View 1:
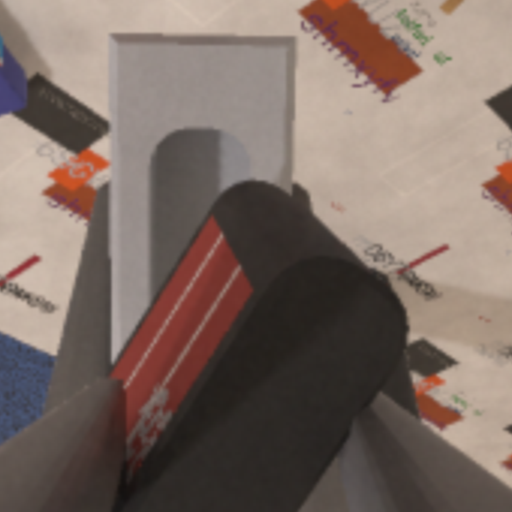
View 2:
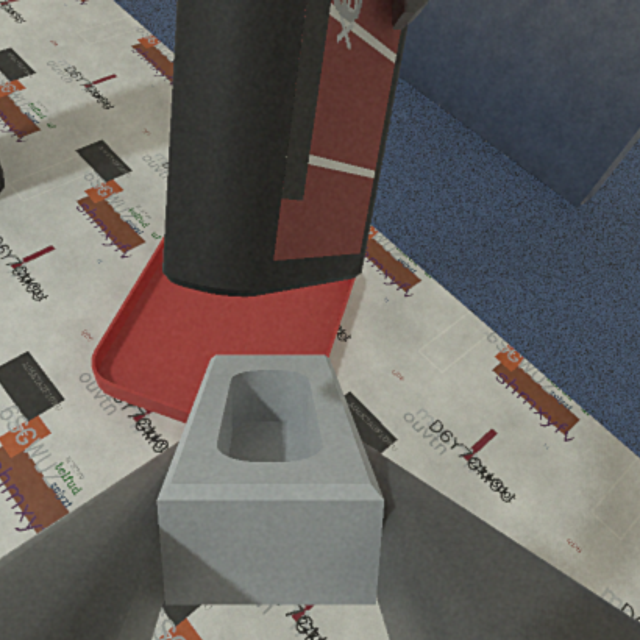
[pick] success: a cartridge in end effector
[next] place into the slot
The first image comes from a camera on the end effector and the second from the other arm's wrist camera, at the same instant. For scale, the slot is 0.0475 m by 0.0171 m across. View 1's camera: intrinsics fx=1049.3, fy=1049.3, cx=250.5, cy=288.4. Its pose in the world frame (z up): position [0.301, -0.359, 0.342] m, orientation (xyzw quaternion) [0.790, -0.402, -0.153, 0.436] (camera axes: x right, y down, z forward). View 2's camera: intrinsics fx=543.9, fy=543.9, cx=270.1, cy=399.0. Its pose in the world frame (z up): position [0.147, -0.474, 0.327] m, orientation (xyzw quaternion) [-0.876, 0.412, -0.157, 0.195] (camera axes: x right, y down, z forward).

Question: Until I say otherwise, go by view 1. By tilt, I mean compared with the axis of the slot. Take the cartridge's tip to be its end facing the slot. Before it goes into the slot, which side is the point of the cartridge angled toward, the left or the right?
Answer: It's angled toward the left.

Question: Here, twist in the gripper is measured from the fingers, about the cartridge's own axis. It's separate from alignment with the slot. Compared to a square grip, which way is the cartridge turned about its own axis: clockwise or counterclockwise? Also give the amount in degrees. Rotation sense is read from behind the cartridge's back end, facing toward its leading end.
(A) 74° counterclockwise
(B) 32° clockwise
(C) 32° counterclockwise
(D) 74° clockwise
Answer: B

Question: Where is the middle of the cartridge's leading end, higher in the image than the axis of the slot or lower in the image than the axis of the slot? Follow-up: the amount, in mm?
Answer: 3.2 mm lower

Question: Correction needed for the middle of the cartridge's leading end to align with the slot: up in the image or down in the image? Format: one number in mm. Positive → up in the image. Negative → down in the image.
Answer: 3.2

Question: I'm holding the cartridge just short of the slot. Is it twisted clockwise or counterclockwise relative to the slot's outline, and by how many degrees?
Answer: Clockwise, 32 degrees.

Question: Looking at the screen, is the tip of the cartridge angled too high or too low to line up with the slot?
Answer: Too high

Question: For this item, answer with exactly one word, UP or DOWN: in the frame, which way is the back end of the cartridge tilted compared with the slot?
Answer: DOWN

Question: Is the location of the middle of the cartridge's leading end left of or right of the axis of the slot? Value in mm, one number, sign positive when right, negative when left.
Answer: 0.9
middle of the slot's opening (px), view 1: (199, 268)
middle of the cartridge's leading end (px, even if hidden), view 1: (200, 322)
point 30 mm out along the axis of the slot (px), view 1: (191, 311)
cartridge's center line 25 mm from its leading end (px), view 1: (218, 379)
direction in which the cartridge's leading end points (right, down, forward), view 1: [-0.14, -0.25, 0.96]
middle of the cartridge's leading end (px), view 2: (275, 277)
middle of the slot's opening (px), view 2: (269, 406)
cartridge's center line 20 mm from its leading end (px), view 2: (292, 149)
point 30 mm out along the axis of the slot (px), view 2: (269, 242)
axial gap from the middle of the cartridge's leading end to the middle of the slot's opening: 24.4 mm
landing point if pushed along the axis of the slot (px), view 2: (275, 412)
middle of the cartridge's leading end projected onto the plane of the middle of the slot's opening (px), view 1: (205, 286)
